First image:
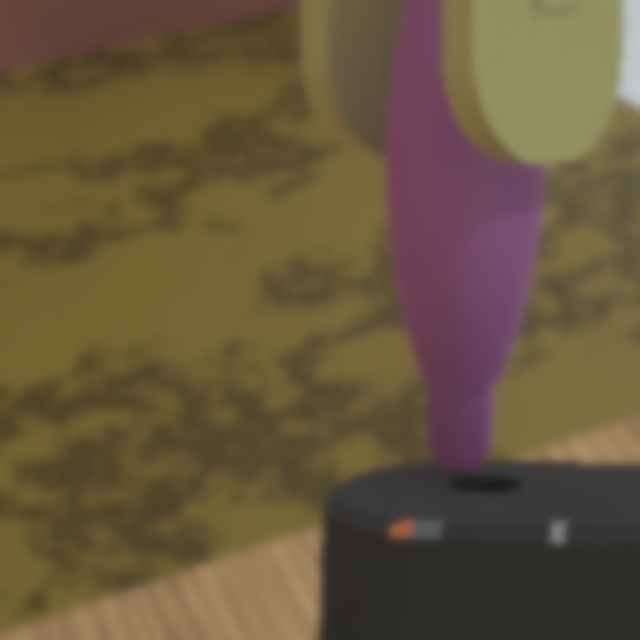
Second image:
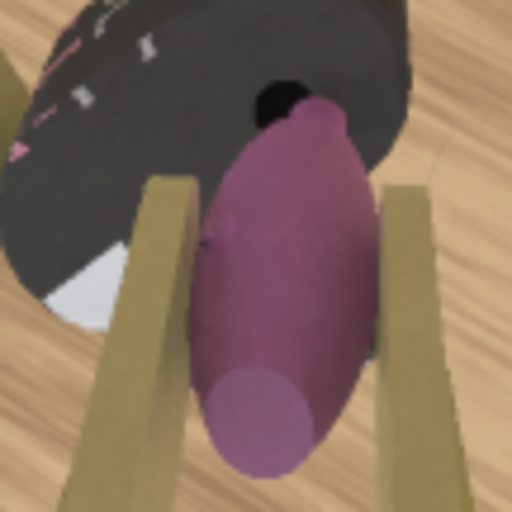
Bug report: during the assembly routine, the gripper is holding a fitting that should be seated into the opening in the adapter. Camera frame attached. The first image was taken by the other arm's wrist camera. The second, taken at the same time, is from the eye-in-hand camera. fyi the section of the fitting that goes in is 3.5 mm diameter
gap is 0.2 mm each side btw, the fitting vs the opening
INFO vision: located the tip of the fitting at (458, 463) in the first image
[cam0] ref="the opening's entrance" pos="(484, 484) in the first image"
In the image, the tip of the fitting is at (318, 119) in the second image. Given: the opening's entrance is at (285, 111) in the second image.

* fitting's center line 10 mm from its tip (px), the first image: (463, 274)
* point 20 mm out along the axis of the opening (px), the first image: (490, 101)
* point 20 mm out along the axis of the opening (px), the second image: (267, 317)
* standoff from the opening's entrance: 1 mm
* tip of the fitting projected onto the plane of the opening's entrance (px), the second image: (319, 113)
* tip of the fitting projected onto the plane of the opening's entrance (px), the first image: (458, 478)
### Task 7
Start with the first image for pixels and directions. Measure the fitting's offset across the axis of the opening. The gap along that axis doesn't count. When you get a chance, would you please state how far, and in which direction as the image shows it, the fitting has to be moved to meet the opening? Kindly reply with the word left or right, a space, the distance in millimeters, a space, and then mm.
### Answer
right 1 mm
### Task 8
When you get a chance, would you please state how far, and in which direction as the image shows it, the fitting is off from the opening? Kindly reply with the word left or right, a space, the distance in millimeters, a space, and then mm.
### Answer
left 1 mm
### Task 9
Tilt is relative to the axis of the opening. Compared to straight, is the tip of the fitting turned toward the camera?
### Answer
No
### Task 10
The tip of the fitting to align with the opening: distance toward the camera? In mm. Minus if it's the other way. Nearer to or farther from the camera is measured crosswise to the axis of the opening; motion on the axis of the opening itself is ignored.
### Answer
+1
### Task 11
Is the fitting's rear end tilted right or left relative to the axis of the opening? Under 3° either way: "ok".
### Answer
ok
